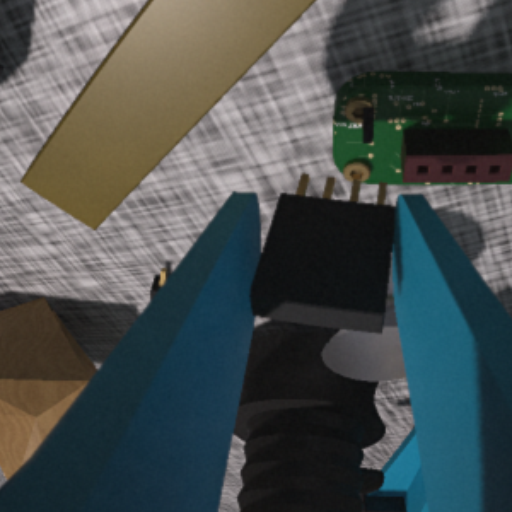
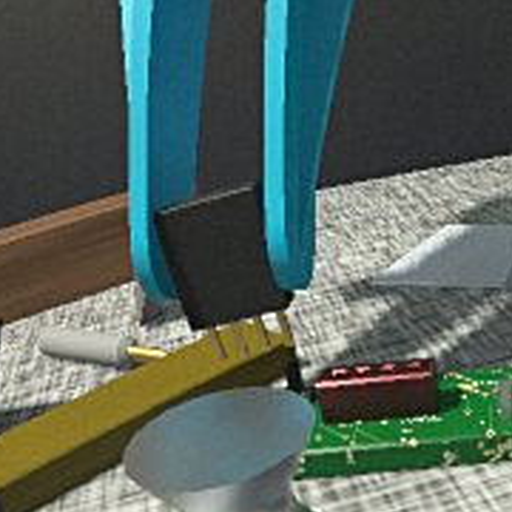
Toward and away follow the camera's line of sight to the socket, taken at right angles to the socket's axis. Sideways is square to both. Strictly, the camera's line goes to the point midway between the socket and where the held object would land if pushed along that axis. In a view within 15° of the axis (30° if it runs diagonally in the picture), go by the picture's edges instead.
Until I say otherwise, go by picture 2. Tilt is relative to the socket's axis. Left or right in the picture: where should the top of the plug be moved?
Right

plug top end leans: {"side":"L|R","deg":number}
{"side":"L","deg":7}

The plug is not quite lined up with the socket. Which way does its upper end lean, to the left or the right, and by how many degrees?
To the left, 7°

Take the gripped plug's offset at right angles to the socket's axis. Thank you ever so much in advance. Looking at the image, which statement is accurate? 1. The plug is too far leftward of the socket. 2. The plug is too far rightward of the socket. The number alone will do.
1
